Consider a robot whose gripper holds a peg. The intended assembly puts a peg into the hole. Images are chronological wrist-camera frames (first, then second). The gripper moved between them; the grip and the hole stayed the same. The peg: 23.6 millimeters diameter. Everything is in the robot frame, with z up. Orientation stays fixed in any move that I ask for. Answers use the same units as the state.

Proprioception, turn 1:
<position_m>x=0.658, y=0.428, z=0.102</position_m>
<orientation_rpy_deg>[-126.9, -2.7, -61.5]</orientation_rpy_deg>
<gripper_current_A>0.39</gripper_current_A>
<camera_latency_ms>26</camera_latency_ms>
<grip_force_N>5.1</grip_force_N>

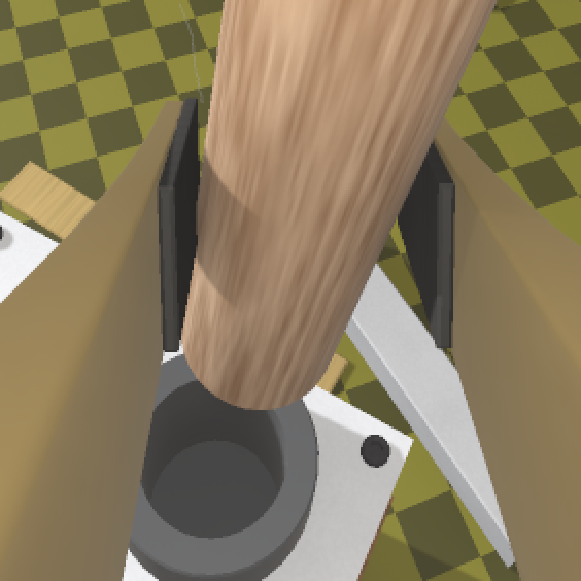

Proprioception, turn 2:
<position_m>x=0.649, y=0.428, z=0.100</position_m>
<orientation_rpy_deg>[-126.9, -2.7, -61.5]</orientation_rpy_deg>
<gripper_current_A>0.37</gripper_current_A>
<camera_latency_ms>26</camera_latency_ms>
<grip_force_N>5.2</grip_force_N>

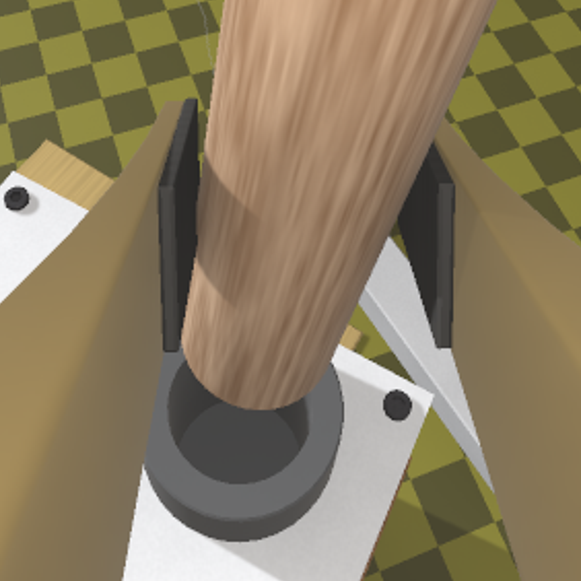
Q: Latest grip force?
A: 5.2 N

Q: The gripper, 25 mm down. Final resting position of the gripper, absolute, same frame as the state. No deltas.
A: x=0.649, y=0.428, z=0.075

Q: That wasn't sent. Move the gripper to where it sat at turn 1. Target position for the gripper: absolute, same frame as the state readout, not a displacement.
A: x=0.658, y=0.428, z=0.102
